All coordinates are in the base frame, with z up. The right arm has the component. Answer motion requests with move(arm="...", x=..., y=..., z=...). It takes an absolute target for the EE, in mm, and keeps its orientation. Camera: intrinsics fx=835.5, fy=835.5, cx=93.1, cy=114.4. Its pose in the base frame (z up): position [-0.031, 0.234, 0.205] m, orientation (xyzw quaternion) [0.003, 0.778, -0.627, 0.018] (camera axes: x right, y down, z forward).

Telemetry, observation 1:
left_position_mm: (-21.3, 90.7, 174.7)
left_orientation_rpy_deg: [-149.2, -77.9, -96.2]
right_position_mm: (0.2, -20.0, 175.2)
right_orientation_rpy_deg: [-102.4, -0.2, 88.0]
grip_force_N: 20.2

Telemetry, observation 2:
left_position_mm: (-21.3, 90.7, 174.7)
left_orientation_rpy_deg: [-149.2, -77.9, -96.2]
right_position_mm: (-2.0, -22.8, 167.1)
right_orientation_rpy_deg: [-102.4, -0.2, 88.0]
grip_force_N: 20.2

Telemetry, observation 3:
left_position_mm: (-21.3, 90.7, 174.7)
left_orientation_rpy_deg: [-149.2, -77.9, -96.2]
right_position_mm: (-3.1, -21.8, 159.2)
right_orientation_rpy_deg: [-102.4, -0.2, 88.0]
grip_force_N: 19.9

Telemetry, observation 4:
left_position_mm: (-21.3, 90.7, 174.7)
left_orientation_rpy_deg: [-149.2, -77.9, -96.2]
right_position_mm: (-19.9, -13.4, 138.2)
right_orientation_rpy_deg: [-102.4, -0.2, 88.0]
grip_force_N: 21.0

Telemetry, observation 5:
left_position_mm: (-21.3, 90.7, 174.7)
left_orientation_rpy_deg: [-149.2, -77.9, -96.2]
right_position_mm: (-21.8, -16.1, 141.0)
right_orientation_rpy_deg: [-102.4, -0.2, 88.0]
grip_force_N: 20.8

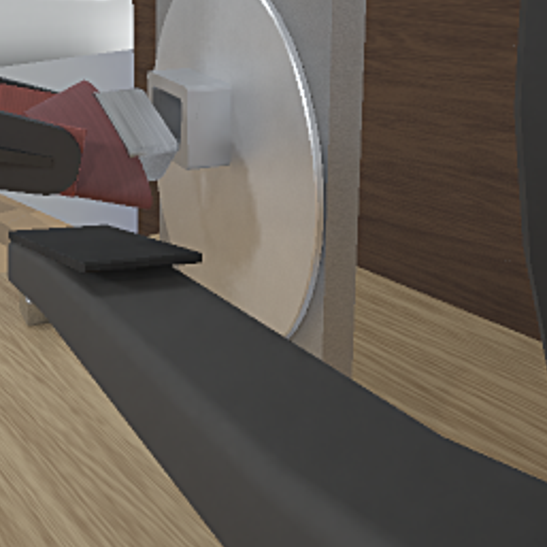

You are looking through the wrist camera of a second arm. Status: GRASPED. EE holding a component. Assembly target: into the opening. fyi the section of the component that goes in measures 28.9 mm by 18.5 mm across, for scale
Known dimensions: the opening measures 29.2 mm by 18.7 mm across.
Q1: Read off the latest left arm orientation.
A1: [-149.2, -77.9, -96.2]

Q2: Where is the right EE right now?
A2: (-21.8, -16.1, 141.0)
